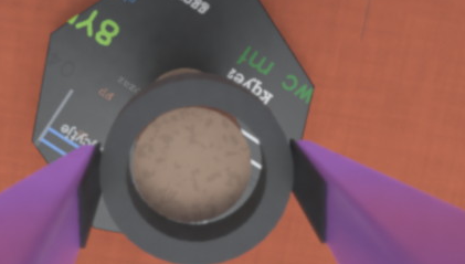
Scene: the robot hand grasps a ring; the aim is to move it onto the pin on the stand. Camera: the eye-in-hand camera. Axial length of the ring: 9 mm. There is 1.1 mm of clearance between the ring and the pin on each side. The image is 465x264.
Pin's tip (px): (192, 165)
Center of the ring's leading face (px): (195, 161)
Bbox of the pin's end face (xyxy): [132, 107, 251, 222]
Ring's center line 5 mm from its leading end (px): (195, 168)
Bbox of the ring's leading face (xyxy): [105, 72, 285, 246]
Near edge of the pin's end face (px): (184, 107)
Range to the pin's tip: 12.6 cm
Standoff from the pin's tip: 0.5 mm
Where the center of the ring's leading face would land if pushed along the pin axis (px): (195, 160)
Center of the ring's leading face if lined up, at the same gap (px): (192, 166)
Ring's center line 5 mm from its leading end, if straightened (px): (196, 168)

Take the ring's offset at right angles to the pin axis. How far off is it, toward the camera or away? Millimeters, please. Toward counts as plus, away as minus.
+1.0 mm

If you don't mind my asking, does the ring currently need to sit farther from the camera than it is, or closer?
farther

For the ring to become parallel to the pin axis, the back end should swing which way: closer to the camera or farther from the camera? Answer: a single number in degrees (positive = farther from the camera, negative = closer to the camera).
0

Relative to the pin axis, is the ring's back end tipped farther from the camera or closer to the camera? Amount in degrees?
0°

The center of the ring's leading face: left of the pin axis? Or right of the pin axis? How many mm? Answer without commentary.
Right, 0.7 mm

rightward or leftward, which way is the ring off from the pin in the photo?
rightward
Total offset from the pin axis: 1.2 mm
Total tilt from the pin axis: 1°
